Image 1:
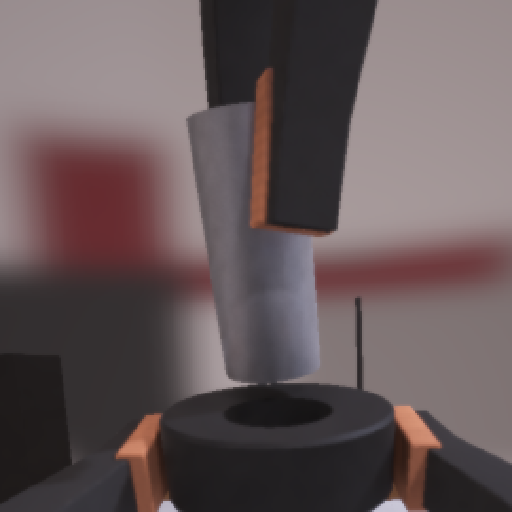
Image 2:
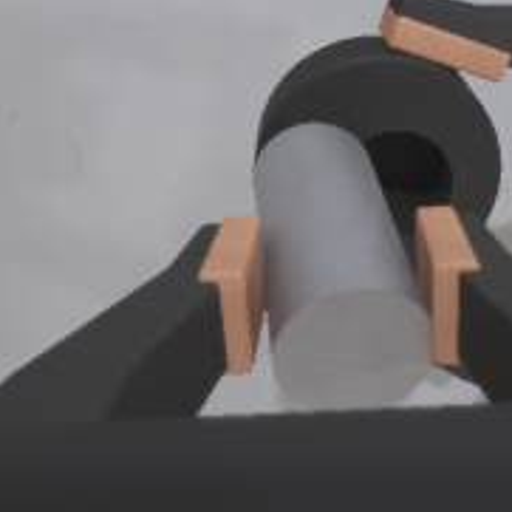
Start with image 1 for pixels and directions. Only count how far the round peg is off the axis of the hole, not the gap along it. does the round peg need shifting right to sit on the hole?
yes

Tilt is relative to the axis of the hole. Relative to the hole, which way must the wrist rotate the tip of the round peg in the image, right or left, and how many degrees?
Left, 4 degrees

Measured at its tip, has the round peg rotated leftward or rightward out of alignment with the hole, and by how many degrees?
Rightward, 4°

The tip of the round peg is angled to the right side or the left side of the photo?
It is angled to the right side.

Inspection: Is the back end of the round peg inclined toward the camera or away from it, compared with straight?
The back end is inclined 6° toward the camera.

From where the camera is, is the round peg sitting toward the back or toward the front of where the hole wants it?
back

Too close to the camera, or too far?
Too far.

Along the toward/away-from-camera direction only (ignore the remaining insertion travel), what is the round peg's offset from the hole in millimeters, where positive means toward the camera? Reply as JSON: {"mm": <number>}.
{"mm": -20}
